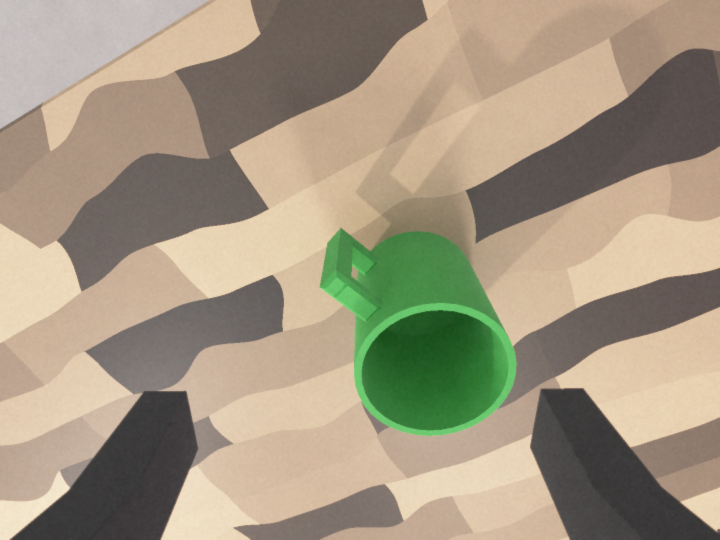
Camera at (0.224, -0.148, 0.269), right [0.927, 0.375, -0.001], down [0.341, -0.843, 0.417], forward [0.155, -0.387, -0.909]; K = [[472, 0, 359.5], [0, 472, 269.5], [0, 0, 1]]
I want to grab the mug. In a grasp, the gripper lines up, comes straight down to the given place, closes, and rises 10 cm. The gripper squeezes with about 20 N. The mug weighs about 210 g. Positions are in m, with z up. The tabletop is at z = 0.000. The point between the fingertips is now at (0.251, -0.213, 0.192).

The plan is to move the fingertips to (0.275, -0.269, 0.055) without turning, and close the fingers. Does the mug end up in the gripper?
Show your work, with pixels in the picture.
Open fingertips: (296, 326) and (432, 325)
Their height above the table: 0.055 m
Way in: clear.
The fingers overlap it by 0.036 m from their tips.
Width at the pads: 0.005 m
Once gripped, the pads press on it about 10° from head-on.
Weight: about 210 g
Center of mass: (413, 311), 0.030 m horizontally from the middle of where it's gripped
The pads can hold that.
Answer: Yes.

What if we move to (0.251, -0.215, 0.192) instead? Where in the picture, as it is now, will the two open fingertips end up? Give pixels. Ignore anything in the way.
(191, 425) and (531, 423)
